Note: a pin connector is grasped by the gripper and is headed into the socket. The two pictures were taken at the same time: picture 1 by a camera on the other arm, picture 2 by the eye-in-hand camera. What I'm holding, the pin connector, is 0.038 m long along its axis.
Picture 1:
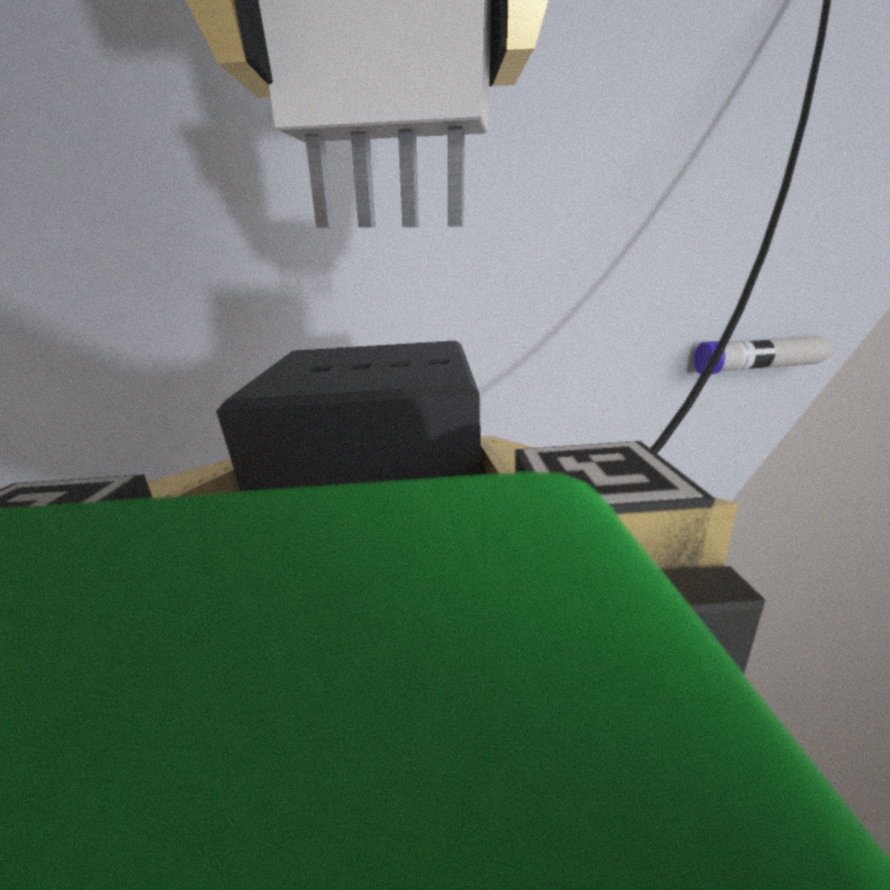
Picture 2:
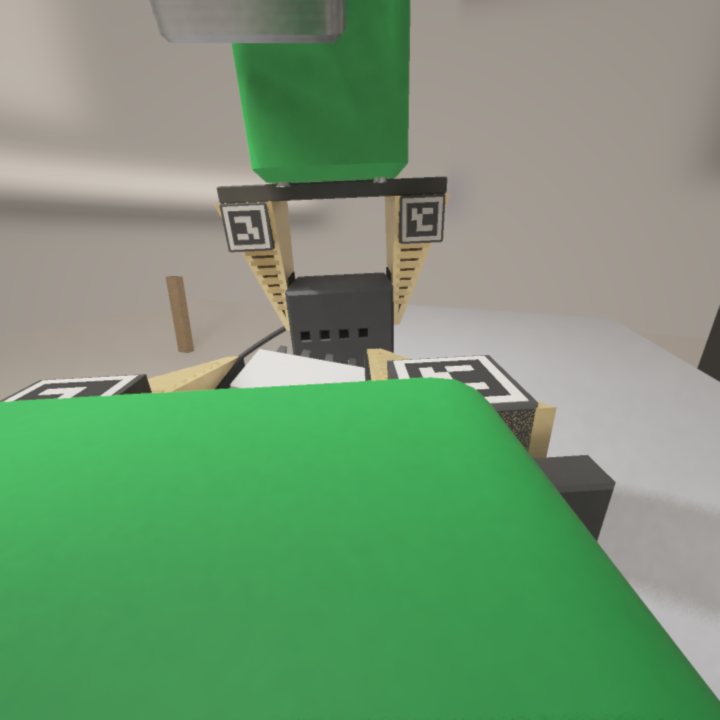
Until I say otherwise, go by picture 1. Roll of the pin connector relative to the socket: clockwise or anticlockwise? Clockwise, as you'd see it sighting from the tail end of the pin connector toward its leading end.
clockwise

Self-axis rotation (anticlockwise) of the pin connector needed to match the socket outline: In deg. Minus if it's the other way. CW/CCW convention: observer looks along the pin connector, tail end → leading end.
13

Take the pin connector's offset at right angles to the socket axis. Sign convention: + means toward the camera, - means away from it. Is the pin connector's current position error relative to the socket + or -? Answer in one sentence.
The error is +.

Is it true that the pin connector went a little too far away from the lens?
No

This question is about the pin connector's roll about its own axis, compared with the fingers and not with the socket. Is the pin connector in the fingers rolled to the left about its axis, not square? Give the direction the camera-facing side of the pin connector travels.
yes

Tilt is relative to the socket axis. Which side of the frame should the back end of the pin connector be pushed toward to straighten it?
Left

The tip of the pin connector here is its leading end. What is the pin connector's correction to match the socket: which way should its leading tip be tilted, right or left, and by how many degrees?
Right, 3 degrees
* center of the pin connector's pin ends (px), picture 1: [388, 227]
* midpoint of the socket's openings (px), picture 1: [379, 365]
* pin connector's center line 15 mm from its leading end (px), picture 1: [382, 122]
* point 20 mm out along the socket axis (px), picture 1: [365, 257]
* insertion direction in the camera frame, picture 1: [0.05, 0.90, 0.42]
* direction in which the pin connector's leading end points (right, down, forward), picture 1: [0.00, 0.91, 0.42]
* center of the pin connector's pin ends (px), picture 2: [318, 355]
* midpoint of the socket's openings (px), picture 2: [334, 334]
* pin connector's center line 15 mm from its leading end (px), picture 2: [311, 373]
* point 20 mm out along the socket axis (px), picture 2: [332, 352]
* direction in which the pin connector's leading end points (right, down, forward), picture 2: [0.01, -0.39, 0.92]
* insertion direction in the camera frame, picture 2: [-0.04, -0.39, 0.92]
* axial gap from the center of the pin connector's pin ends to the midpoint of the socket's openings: 24.6 mm
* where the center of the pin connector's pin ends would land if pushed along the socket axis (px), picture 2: [322, 333]
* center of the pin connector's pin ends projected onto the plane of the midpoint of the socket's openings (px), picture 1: [402, 364]

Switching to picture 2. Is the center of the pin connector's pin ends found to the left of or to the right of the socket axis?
left

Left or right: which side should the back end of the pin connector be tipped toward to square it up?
Right

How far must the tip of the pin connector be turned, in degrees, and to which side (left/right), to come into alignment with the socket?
3 degrees, left
